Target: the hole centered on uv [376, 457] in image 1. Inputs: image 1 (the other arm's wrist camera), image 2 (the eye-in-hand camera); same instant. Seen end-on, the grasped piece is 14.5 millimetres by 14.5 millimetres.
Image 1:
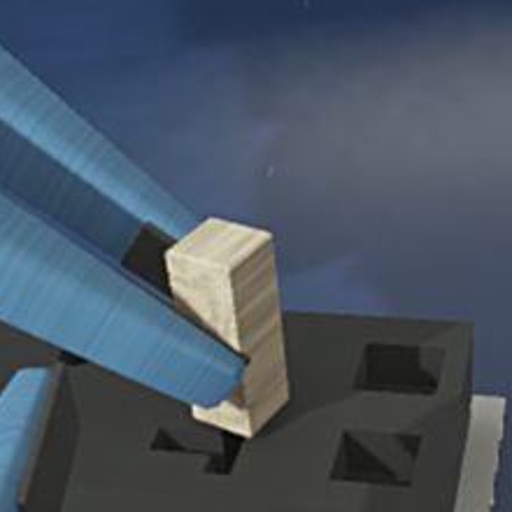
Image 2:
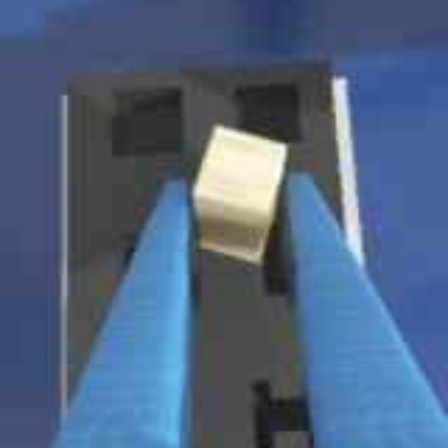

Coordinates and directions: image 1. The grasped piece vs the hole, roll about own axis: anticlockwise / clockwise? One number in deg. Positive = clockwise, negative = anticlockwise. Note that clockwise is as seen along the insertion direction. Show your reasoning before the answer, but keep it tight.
Across its tip, its midline runs from [216, 400] to [268, 418]
Matched to the hole, that would run from [212, 407] to [272, 412]
So it's rolled about 20° clockwise
Answer: 20
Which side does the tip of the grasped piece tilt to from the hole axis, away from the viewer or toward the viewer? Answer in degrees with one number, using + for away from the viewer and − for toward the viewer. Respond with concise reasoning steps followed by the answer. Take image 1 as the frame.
If it were straight, the grasped piece would be seen about 53° from end-on
It's seen about 52° from end-on
Its tail end leans 53 - 52 = 1° toward the viewer, so its tip points away from the viewer
Answer: 1
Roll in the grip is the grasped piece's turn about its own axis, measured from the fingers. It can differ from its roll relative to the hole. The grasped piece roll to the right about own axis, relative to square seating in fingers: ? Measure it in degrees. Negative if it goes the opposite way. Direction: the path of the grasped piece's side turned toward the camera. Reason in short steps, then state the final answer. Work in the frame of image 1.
Across its tip, its midline runs from [216, 400] to [268, 418]
Square in the fingers, that would run from [212, 407] to [272, 412]
So it's rolled about 20° to the left
Answer: -20
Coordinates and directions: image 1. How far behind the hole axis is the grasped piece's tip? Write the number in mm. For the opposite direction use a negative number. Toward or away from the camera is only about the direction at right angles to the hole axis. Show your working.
Image 1: tip at [242, 409], hole at [376, 457]
Image 2: tip at [238, 227], hole at [268, 114]
Let g be the gap along the axis, d the offset away from image 1's camera, and s the offset to the right in image 1
s ≈ -27.0 mm
In image 1 it looks 11.2 mm out along the axis: 0.77 g + 0.63 d + 0.05 s = 11.2
In image 2 it looks -6.0 mm across the axis (right is positive): -0.93 d - 0.37 s = -6.0
Solving: g = 2.2 mm, d = 17.2 mm
Answer: 17.2
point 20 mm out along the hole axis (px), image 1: [373, 377]
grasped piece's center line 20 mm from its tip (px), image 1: [231, 332]
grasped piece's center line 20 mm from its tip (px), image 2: [238, 202]
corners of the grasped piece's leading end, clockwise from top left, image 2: [220, 195], [271, 210], [256, 260], [203, 245]
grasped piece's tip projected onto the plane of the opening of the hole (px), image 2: [238, 229]
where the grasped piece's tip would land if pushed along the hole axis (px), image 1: [243, 417]
